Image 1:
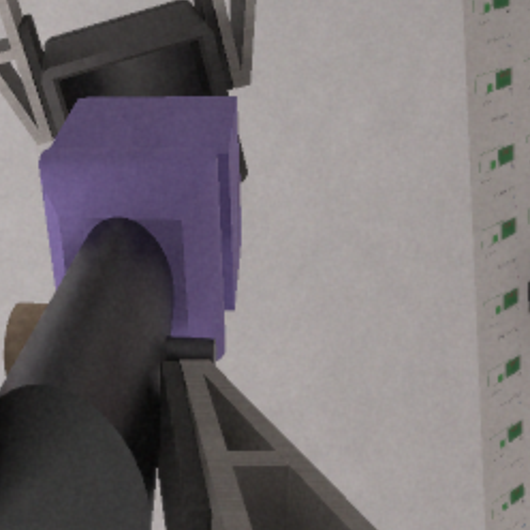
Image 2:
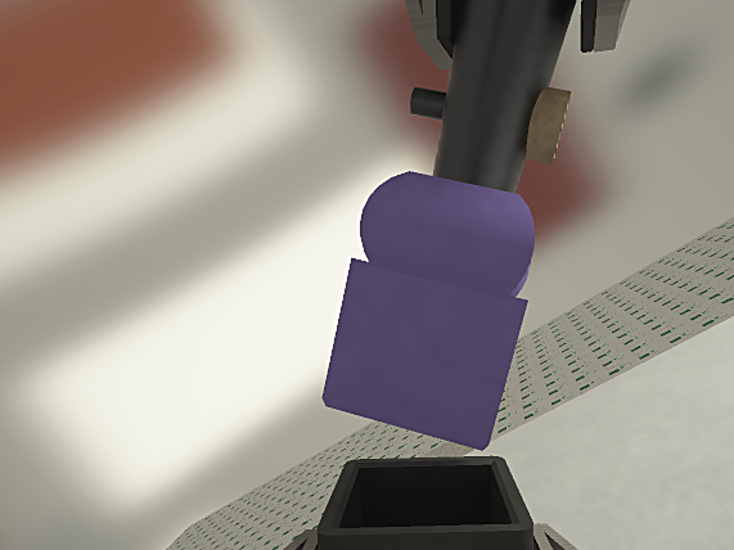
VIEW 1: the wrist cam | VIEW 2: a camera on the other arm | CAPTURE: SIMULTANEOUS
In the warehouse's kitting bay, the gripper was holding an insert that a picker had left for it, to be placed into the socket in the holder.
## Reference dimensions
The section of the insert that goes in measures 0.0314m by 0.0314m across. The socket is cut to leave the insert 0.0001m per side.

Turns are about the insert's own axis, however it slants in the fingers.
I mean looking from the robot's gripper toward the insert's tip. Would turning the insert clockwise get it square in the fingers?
yes

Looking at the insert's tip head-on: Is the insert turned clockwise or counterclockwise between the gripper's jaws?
clockwise
